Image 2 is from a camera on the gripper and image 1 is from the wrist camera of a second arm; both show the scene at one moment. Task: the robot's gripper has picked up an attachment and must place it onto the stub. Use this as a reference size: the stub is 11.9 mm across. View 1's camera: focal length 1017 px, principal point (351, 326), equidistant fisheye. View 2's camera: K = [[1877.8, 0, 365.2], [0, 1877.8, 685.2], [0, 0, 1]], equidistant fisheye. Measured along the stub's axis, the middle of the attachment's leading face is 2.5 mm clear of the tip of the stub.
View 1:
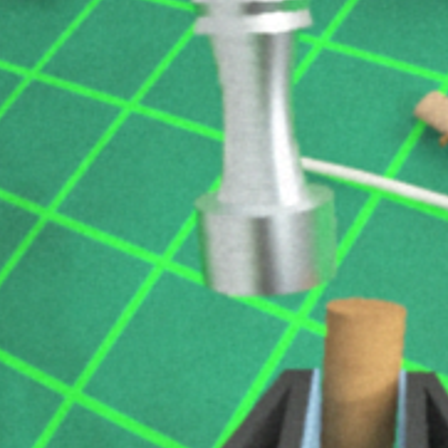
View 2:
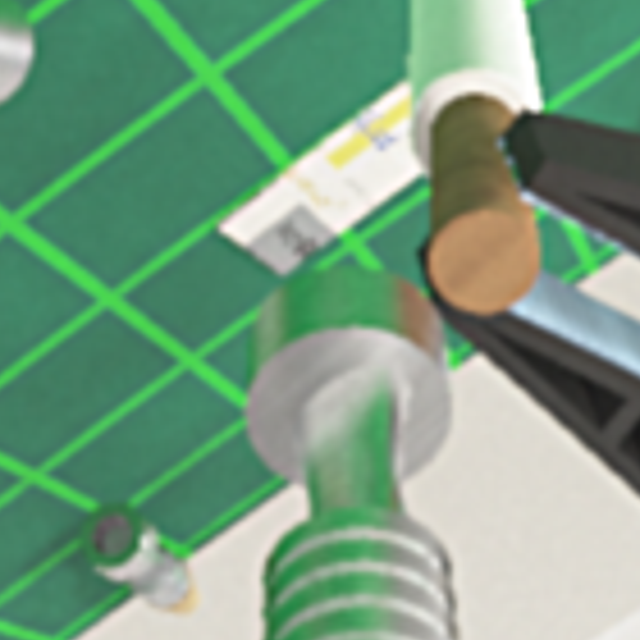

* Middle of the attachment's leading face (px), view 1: (269, 274)
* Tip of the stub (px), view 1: (366, 307)
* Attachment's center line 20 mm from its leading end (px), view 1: (260, 149)
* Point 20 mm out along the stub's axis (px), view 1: (375, 174)
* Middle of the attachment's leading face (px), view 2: (346, 347)
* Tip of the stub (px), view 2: (484, 262)
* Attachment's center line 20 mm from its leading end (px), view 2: (351, 458)
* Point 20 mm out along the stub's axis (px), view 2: (490, 340)
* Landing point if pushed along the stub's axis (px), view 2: (347, 337)
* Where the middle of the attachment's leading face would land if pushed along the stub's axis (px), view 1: (268, 290)

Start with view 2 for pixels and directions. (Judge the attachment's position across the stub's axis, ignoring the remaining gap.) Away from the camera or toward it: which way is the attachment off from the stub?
away

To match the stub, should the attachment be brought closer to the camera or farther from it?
Closer

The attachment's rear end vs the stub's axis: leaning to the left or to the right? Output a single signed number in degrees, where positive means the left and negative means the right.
-4

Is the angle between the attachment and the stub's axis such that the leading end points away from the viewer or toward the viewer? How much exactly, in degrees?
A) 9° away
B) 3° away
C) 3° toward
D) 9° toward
D

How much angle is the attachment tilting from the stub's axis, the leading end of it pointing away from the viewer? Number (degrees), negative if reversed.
-9
